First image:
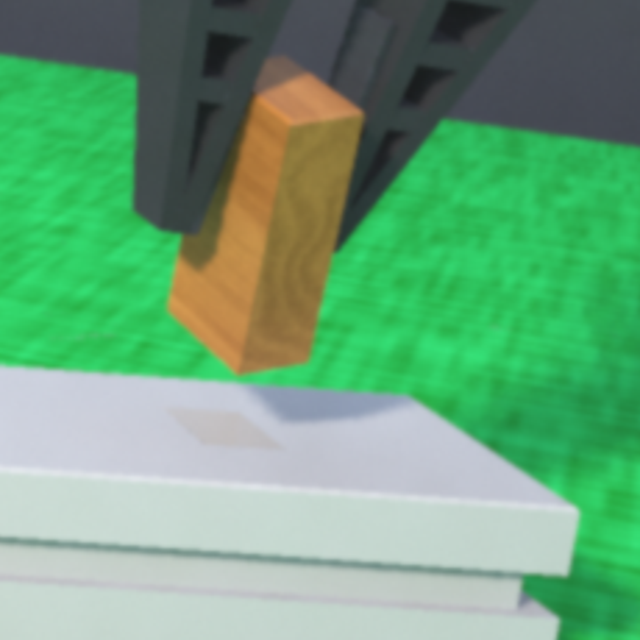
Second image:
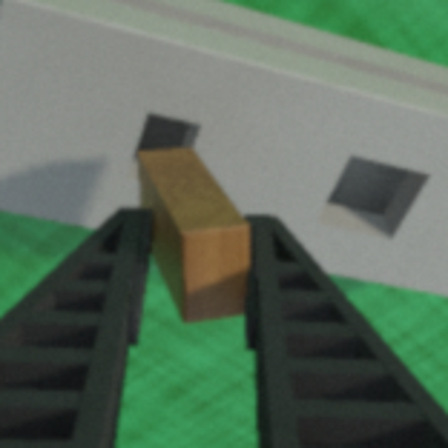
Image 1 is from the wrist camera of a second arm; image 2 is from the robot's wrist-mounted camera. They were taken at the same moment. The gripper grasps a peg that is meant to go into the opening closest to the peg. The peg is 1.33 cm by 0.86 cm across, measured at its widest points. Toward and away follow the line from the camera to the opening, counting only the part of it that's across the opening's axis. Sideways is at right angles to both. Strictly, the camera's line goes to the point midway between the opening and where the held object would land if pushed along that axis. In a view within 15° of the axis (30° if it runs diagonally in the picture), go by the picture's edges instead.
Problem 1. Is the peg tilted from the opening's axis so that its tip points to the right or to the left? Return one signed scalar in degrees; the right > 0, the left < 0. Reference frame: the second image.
-10
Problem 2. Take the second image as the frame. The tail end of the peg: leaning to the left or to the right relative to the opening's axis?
right
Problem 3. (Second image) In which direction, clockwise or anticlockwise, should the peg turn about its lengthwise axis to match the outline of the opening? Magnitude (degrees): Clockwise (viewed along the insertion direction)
16 degrees clockwise
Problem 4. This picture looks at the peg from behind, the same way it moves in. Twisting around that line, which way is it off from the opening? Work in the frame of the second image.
Counterclockwise.
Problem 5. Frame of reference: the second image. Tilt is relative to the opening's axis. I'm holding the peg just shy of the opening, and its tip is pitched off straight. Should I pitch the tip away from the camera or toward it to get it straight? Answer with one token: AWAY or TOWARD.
TOWARD
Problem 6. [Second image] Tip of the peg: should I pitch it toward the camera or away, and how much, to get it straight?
Toward, 15°
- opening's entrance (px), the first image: x=221, y=427
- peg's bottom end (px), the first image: x=236, y=338
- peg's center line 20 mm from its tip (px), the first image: x=269, y=178
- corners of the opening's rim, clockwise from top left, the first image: x=160, y=406, x=239, y=412, x=286, y=450, x=203, y=444
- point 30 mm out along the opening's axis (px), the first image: x=264, y=158
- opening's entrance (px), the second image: x=163, y=151
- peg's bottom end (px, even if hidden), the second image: x=165, y=188
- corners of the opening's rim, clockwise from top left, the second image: x=148, y=112, x=201, y=125, x=177, y=188, x=126, y=177
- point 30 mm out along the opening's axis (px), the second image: x=171, y=275
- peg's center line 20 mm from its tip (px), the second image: x=196, y=241
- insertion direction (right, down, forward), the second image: [-0.13, -0.66, 0.74]
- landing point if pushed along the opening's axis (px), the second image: x=163, y=151
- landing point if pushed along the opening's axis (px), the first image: x=222, y=427
